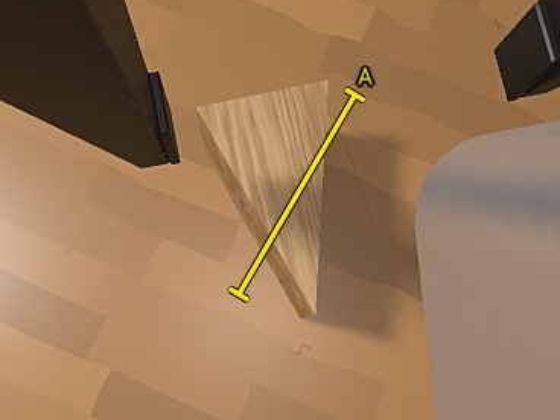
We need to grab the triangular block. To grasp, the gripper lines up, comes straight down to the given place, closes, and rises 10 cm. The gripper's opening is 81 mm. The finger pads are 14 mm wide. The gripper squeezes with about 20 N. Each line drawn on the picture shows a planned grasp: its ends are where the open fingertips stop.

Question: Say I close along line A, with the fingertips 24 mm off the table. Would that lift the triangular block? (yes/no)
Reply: yes
